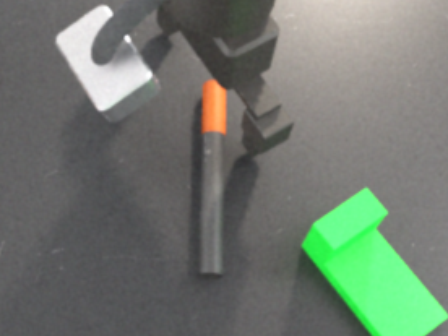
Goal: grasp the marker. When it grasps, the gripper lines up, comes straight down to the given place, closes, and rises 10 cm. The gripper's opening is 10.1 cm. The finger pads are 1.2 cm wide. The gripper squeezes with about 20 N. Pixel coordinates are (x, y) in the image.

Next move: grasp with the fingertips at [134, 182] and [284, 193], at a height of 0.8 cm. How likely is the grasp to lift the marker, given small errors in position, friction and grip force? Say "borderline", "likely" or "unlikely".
borderline
